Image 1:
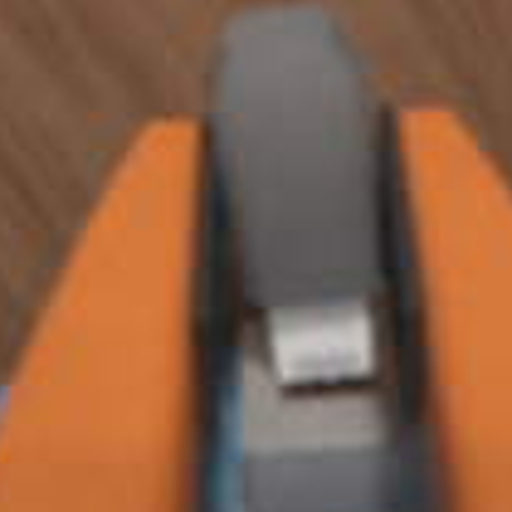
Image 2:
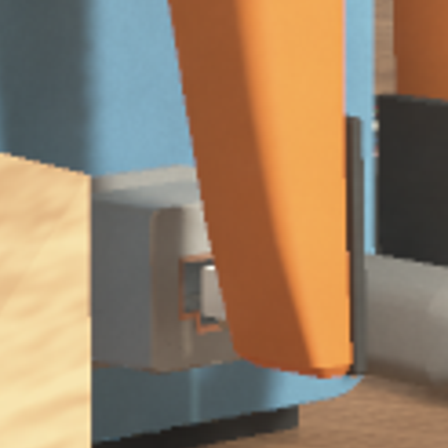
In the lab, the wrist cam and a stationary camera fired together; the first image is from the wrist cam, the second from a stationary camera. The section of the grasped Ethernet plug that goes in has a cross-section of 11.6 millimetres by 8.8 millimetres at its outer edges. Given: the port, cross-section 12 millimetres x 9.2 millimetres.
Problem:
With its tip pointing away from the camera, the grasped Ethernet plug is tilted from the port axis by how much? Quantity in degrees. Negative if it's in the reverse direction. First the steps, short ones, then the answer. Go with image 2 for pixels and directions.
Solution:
If it were straight, the grasped Ethernet plug would be seen about 46° from end-on
It's seen about 48° from end-on
Its rear end leans 48 - 46 = 2° further from the camera, so its tip points nearer to the camera
Answer: -2
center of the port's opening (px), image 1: (332, 373)
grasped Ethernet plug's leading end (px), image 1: (326, 360)
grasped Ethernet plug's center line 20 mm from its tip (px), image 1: (307, 234)
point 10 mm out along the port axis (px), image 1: (327, 314)
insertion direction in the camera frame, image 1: [0.08, 0.86, 0.51]
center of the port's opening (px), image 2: (214, 283)
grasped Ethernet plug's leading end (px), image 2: (229, 285)
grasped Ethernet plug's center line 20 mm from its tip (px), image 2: (339, 307)
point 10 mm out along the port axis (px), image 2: (266, 293)
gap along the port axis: 2.2 mm
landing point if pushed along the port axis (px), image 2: (217, 283)
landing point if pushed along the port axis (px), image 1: (327, 373)
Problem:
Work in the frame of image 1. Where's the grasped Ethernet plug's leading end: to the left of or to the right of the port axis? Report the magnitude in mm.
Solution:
0.7 mm left
